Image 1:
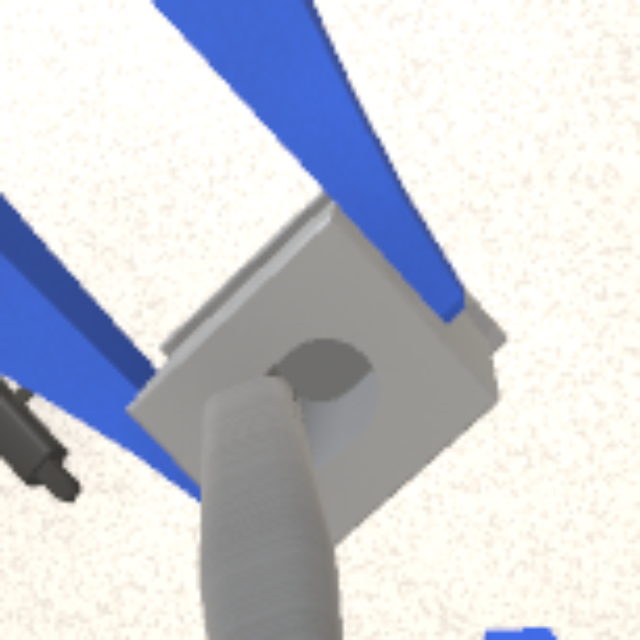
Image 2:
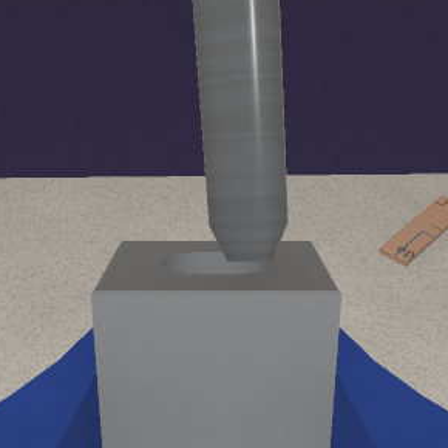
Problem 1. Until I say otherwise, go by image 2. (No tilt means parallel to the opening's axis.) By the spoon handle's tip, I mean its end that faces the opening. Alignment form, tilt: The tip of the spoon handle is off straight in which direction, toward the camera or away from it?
The tip is off straight by 6° toward the camera.
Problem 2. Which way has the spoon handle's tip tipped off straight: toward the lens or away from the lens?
Toward the lens, by 6°.
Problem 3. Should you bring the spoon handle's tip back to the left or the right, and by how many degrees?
The left, 4°
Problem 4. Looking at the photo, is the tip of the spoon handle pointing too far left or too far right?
It's pointing too far right.
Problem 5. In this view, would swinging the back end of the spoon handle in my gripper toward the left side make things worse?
Yes
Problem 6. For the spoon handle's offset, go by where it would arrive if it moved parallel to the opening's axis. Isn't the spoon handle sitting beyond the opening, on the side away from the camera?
No
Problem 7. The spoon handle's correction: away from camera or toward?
Away from the camera.
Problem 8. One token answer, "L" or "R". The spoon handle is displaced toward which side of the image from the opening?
R
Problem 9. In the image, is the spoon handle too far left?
No
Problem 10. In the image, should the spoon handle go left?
Yes
